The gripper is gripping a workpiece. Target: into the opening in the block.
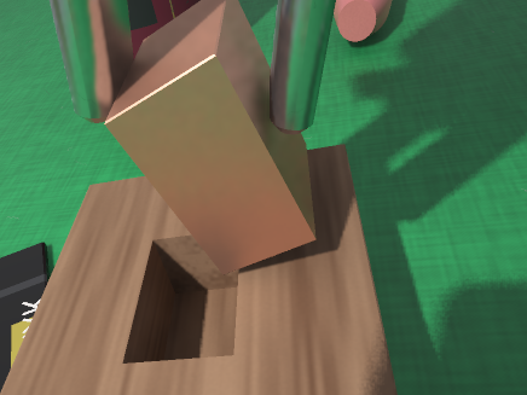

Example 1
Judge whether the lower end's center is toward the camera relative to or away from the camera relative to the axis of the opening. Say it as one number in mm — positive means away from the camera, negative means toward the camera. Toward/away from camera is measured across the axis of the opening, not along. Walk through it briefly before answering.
Lower end at (268, 205), opening at (187, 289)
Gap along the axis ≈ 3.9 mm
Pushed straight in, it lands at (270, 221)
Its miss has a component of 43.3 px away from the camera
Scale that way ≈ 3.31 px/mm
Offset = 43.3 / 3.31 = 13.1 mm
Answer: +13.1
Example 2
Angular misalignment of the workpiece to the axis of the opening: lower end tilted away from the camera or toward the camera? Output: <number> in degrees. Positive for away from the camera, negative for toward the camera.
-4
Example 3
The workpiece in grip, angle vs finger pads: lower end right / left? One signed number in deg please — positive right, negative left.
+32
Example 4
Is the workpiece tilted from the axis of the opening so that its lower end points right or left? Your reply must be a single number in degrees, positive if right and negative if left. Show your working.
Lower end at (268, 205)
30 mm back along its center line: (183, 64)
If it were straight, that would be at (240, 42)
The difference has a component of 60.0 px left
At about 6.54 px/mm, that's 60.0 / 6.54 = 9.2 mm
Its back end leans asin(9.2 / 30) = 18° that way, so its lower end points right
Answer: +18
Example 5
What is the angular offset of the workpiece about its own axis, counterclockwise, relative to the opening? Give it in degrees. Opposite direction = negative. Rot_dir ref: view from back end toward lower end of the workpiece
0
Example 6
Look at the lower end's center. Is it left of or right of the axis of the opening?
Right
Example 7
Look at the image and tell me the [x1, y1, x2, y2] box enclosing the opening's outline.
[122, 228, 241, 363]
